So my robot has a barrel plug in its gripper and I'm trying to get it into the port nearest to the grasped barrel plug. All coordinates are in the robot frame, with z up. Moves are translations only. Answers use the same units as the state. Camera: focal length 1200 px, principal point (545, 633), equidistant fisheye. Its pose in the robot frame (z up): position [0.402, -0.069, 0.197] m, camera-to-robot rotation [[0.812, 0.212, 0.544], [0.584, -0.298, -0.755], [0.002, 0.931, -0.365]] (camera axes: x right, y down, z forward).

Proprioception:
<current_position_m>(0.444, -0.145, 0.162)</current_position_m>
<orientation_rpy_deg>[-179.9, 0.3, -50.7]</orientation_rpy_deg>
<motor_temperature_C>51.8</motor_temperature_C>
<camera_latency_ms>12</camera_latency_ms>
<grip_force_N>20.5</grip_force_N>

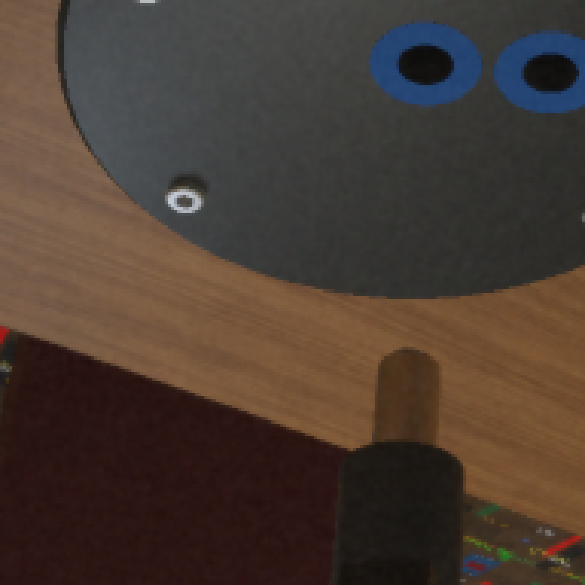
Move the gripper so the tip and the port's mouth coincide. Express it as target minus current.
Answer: (-0.001, 0.000, -0.038)
